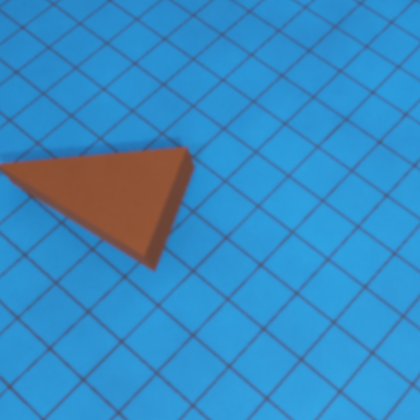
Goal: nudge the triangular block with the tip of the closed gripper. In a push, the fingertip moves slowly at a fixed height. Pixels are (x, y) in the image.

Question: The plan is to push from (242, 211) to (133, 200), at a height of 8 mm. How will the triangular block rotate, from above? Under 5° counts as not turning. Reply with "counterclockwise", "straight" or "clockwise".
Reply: straight
